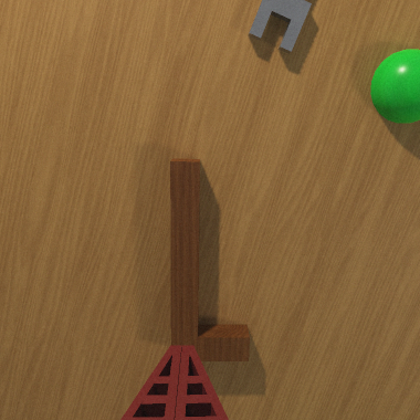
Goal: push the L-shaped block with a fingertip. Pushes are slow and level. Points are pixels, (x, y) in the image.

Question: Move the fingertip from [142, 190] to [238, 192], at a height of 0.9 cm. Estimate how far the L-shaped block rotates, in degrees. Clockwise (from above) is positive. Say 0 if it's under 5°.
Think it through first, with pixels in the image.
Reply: In the image, it goes mostly right.
The center of mass is at [193, 279].
The push's line passes above the center of mass.
Pushing right, above the center of mass, turns it clockwise.
Answer: 31
